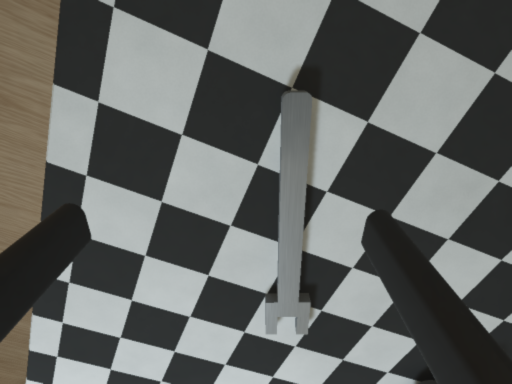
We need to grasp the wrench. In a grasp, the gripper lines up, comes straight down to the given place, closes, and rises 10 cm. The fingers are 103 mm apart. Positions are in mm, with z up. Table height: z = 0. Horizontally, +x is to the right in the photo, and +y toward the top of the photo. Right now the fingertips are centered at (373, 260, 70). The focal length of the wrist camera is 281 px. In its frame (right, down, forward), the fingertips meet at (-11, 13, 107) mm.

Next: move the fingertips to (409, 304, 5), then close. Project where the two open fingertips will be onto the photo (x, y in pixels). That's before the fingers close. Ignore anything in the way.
(205, 83) and (402, 88)

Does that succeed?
No

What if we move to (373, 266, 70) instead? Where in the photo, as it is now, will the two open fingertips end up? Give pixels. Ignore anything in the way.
(87, 209) and (364, 214)

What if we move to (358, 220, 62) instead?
(89, 285) and (309, 289)

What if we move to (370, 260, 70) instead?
(83, 222) and (354, 227)

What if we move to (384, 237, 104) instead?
(88, 344) and (420, 349)

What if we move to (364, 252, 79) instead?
(61, 254) and (343, 259)

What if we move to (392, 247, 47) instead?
(165, 219) and (382, 223)

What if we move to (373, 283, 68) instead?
(77, 164) and (370, 170)
